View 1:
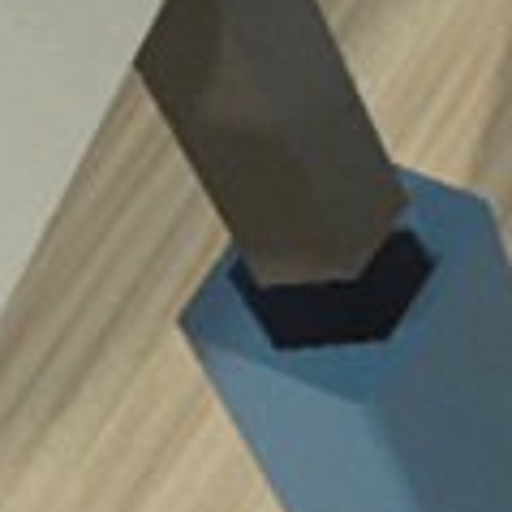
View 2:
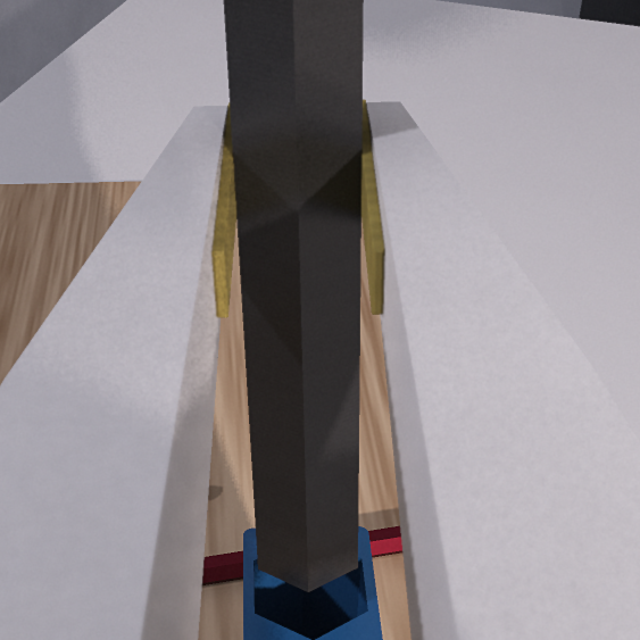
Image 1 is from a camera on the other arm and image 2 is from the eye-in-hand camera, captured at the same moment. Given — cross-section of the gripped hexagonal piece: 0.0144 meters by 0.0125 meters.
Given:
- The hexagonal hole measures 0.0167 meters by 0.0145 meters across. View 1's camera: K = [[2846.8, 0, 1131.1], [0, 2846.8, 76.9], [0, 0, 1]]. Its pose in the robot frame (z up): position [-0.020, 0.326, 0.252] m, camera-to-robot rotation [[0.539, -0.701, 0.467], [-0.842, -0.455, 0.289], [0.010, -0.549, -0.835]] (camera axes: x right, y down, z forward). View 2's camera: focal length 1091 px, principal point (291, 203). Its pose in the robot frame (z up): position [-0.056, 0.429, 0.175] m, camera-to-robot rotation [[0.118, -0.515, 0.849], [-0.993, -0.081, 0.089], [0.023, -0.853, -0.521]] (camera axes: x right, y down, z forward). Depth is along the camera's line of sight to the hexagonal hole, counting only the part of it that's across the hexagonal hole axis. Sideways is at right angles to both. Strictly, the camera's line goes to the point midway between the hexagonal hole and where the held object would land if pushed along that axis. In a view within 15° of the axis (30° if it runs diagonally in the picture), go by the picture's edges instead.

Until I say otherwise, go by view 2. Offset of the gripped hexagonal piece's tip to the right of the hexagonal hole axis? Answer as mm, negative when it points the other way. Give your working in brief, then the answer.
Leading end at (307, 545), hexagonal hole at (309, 585)
Gap along the axis ≈ 6.7 mm
Pushed straight in, it lands at (306, 581)
Its miss has a component of 3.7 px to the left
Scale that way ≈ 7.67 px/mm
Offset = 3.7 / 7.67 = 0.5 mm
Final answer: -0.5
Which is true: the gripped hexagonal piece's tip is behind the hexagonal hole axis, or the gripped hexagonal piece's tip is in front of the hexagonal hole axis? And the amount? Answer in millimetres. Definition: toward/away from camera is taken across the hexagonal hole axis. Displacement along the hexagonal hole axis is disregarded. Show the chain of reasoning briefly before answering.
View 2: leading end at (307, 545), hexagonal hole at (309, 585)
View 1: leading end at (315, 211), hexagonal hole at (335, 264)
Let g be the gap along the axis, d the offset away from view 2's camera, and s the offset to the right in view 2
s ≈ -0.5 mm
In view 2 it looks 4.7 mm out along the axis: 0.63 g + 0.77 d = 4.7
In view 1 it looks 0.2 mm across the axis (right is positive): 0.84 d + 0.54 s = 0.2
Solving: g = 6.8 mm, d = 0.6 mm
Final answer: Behind, 0.6 mm
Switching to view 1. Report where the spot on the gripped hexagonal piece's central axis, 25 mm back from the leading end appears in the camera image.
(216, 18)
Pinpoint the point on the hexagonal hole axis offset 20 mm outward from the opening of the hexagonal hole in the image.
(273, 125)
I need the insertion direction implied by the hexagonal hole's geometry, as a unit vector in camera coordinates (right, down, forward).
[-0.01, 0.55, 0.84]
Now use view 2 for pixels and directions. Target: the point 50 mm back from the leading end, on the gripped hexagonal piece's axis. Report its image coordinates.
(299, 213)
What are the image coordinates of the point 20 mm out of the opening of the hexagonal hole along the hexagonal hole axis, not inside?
(314, 474)
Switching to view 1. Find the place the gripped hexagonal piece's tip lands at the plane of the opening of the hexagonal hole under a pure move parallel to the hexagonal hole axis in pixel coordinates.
(335, 255)
